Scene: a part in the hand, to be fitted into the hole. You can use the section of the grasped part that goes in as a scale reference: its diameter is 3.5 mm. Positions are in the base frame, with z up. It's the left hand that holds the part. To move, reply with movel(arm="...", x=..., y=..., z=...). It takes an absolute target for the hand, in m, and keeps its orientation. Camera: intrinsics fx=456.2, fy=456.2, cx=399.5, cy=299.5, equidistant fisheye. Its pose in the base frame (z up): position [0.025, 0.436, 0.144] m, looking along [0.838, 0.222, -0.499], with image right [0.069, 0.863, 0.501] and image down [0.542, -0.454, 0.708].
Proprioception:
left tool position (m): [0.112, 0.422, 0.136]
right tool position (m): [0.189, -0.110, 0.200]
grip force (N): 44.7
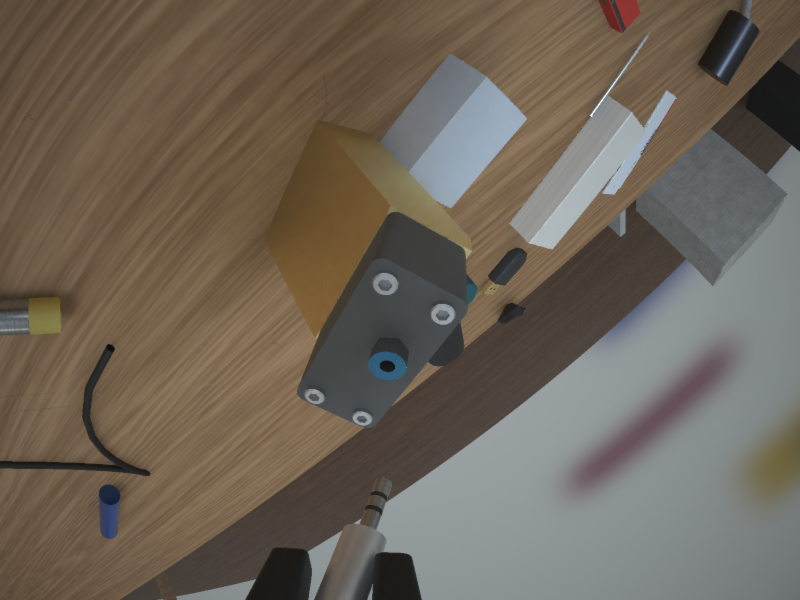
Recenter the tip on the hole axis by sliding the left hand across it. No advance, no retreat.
movel(arm="left", x=0.111, y=0.419, z=0.134)

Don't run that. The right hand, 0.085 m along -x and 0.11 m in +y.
movel(arm="right", x=0.104, y=0.000, z=0.200)
